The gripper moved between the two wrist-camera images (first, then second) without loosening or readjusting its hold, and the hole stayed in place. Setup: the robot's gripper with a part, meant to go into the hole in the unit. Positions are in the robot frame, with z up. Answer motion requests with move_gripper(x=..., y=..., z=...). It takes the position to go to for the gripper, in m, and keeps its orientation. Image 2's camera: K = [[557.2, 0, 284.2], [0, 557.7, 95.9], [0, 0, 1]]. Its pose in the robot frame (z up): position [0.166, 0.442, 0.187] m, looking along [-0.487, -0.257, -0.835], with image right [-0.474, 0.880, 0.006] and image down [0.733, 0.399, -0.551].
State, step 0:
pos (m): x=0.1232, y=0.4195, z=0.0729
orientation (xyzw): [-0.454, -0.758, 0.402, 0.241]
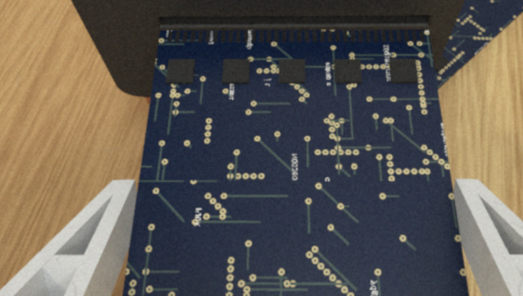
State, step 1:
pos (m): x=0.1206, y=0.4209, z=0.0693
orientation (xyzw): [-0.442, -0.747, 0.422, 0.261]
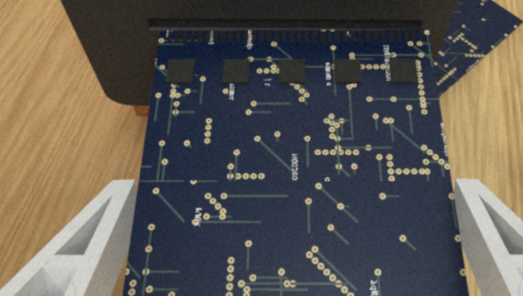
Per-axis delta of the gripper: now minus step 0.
x=-0.0026, y=0.0014, z=-0.0036

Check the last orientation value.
[-0.442, -0.747, 0.422, 0.261]
